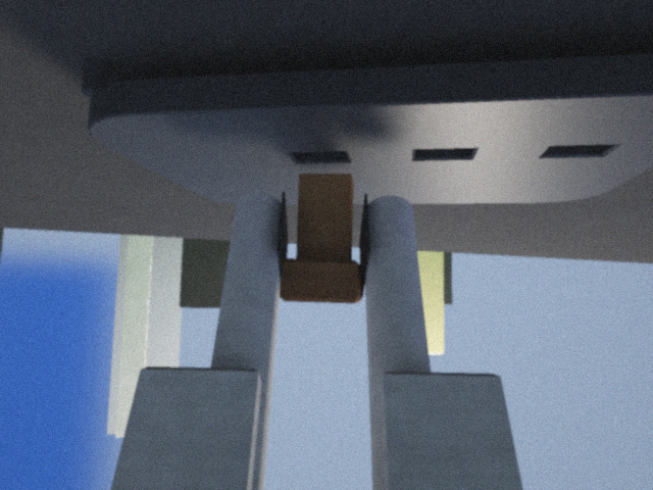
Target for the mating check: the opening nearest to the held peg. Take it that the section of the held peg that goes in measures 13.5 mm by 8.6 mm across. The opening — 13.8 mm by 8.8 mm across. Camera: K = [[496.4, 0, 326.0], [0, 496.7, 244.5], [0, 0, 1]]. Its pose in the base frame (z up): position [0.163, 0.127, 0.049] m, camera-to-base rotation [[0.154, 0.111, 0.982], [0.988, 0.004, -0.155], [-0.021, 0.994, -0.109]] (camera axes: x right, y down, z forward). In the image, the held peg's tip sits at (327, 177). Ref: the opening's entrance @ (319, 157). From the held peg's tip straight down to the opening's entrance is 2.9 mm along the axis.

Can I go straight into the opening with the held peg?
Not yet. Move the held peg 2 mm to the left and 8 mm nearer to the camera. Then slide it straight in.

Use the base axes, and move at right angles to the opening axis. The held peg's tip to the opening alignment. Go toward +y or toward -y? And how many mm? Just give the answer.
1 mm -y

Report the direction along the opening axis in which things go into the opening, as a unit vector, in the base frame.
[0.00, 0.00, -1.00]

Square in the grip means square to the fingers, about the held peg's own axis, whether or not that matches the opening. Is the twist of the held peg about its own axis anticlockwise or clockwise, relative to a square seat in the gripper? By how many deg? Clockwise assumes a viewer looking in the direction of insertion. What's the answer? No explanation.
8 degrees anticlockwise

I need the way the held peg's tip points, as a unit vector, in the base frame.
[-0.01, 0.01, -1.00]

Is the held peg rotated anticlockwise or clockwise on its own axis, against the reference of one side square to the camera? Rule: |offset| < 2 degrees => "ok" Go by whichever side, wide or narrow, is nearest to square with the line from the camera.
anticlockwise
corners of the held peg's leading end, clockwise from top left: (299, 173), (351, 173), (353, 181), (304, 181)
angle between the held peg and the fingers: 30 degrees
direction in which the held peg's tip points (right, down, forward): [0.03, -0.99, 0.10]
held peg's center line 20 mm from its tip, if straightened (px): (325, 252)
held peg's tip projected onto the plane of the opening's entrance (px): (327, 166)
